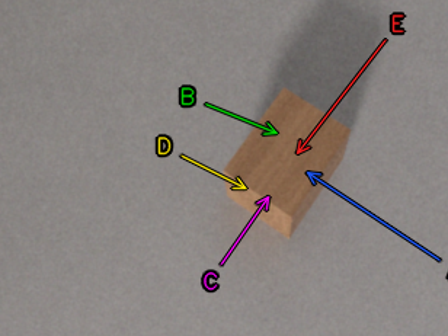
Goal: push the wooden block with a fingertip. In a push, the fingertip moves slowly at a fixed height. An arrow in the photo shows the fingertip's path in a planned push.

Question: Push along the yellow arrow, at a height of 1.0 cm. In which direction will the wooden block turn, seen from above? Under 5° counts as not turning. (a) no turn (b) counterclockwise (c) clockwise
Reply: b
